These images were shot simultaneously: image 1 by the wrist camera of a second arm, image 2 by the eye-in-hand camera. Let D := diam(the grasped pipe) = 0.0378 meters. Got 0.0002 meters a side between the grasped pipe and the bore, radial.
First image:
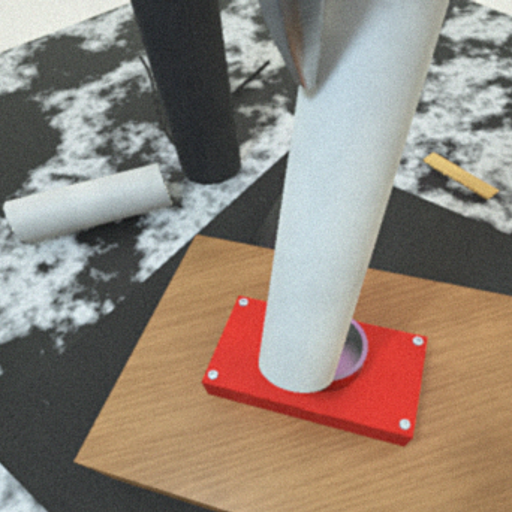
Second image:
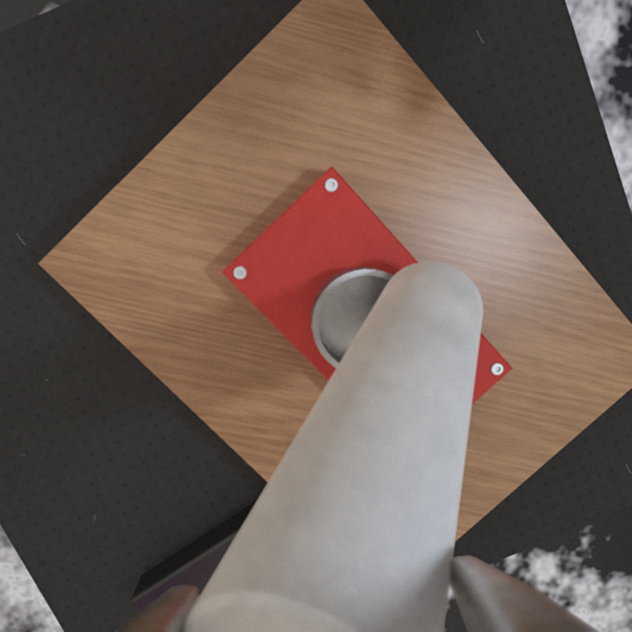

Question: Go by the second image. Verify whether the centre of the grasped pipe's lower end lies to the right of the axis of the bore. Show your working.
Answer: Tip at (430, 309), bore at (366, 323)
Gap along the axis ≈ 8.9 mm
Pushed straight in, it lands at (424, 306)
Its miss has a component of 57.3 px right
Scale that way ≈ 2.51 px/mm
Offset = 57.3 / 2.51 = 22.8 mm
So: Yes

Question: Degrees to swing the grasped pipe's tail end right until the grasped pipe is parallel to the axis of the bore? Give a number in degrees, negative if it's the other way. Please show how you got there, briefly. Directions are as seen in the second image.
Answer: Tip at (430, 309)
50 mm back along its center line: (407, 376)
If it were straight, that would be at (479, 335)
The difference has a component of 64.7 px left
At about 3.44 px/mm, that's 64.7 / 3.44 = 18.8 mm
Its tail end leans asin(18.8 / 50) = 22° that way, so its tip points right
So: 22

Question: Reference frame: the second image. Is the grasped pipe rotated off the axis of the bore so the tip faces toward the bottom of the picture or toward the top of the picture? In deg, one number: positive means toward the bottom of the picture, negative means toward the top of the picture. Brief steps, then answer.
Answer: Tip at (430, 309)
50 mm back along its center line: (407, 376)
If it were straight, that would be at (479, 335)
The difference has a component of 45.2 px toward the bottom of the picture
At about 3.4 px/mm, that's 45.2 / 3.4 = 13.3 mm
Its tail end leans asin(13.3 / 50) = 15° that way, so its tip points toward the top of the picture
So: -15

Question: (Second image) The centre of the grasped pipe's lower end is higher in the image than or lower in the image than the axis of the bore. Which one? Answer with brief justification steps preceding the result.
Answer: Tip at (430, 309), bore at (366, 323)
Gap along the axis ≈ 8.9 mm
Pushed straight in, it lands at (424, 306)
Its miss has a component of 17.2 px toward the top of the picture
Scale that way ≈ 2.51 px/mm
Offset = 17.2 / 2.51 = 6.9 mm
So: Higher
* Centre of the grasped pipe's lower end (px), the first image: (296, 366)
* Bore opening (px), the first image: (327, 343)
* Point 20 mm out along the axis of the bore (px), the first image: (329, 323)
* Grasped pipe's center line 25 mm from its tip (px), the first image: (306, 323)
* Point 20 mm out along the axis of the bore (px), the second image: (375, 333)
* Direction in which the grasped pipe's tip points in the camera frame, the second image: [0.33, -0.41, 0.85]
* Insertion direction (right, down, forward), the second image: [-0.05, -0.16, 0.99]
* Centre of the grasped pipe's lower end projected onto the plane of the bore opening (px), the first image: (297, 373)
